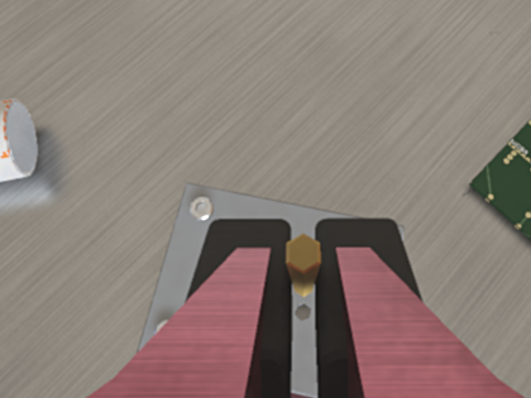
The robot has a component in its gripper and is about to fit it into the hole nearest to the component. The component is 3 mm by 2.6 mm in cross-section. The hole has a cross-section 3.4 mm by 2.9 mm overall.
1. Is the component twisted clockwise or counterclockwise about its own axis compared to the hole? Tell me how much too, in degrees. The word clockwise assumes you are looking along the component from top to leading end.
counterclockwise, 11.6 degrees
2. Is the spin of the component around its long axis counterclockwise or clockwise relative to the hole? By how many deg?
counterclockwise, 11.6 degrees
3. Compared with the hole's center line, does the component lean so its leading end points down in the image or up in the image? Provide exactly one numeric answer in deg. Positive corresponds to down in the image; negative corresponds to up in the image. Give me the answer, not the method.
-3.9
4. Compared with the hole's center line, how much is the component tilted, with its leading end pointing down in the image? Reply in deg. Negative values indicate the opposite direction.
-3.9
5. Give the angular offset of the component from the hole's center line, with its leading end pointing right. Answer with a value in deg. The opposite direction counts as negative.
0.0
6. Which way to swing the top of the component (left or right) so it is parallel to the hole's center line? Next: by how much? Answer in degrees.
0.0 degrees
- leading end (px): [303, 286]
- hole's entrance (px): [302, 311]
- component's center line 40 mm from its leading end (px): [303, 259]
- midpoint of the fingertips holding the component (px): [303, 275]
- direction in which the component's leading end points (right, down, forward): [0.01, 0.39, 0.92]
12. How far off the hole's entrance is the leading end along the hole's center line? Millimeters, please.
Unclear when looking along the axis: probably 39 to 53 mm. A side view would settle it.
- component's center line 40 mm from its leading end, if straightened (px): [303, 227]
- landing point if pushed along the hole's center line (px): [303, 311]
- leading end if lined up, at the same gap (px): [302, 285]
